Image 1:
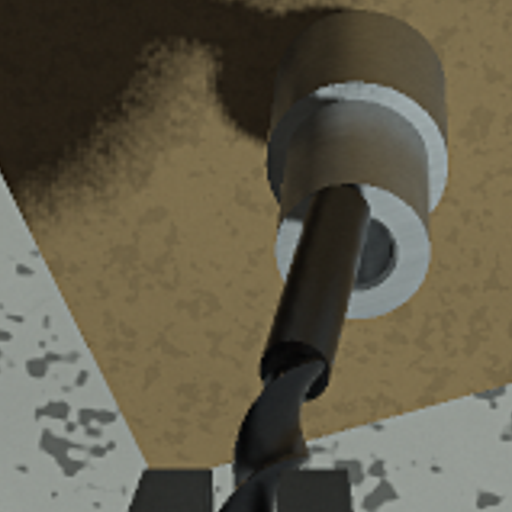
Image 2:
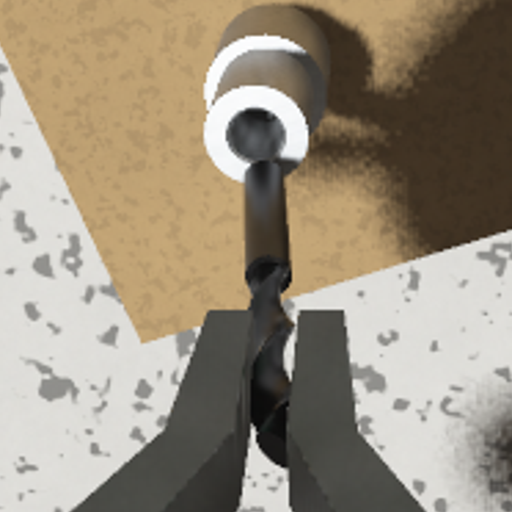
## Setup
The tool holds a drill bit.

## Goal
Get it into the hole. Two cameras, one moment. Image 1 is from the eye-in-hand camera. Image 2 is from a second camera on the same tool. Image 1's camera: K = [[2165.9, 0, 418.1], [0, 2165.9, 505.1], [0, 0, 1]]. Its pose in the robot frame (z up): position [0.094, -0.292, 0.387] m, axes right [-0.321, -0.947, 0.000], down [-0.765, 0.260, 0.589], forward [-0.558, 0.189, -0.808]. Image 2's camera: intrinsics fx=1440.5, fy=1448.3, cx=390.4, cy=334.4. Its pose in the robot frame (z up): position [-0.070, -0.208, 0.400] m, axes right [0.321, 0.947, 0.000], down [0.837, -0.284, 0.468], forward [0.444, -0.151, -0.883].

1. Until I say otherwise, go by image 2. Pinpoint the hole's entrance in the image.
(256, 136)
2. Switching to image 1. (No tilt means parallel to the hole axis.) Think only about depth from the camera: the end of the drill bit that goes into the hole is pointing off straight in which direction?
Away from the camera
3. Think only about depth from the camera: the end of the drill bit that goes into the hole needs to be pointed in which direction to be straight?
Toward the camera
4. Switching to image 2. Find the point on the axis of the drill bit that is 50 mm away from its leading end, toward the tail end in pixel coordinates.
(272, 349)
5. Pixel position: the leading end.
(264, 177)
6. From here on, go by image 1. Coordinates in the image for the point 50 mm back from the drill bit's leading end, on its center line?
(261, 490)
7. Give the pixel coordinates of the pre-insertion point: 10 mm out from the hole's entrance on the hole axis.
(350, 304)
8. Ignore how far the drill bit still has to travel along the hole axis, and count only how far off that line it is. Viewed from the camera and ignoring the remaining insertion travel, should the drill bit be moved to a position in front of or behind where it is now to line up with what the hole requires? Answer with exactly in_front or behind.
behind
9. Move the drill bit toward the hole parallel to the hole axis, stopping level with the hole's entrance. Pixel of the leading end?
(340, 200)
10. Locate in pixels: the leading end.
(340, 210)
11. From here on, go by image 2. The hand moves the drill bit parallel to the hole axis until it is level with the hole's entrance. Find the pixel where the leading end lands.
(265, 172)
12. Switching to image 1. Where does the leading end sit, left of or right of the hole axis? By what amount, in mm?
Left, 1 mm
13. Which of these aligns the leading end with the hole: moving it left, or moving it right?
Right
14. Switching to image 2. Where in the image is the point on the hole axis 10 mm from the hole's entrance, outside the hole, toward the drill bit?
(250, 160)
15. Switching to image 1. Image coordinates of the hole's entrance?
(352, 252)
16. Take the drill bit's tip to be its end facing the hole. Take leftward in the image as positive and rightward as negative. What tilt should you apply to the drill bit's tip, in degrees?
6°
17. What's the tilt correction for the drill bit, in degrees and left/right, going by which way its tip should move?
6° left
